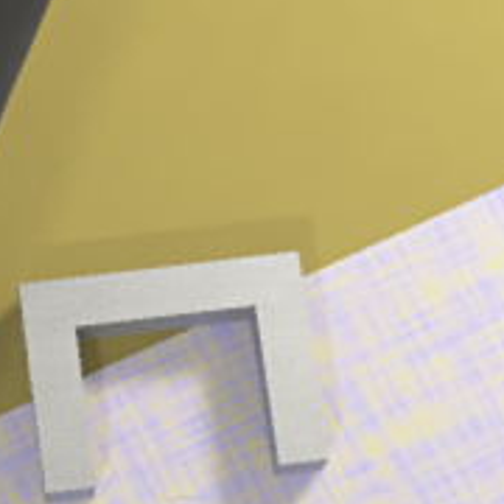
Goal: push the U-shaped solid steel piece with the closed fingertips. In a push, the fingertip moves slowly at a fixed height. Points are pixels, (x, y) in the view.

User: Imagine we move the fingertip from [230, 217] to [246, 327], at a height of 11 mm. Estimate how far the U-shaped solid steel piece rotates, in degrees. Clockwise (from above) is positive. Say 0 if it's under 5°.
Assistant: 24
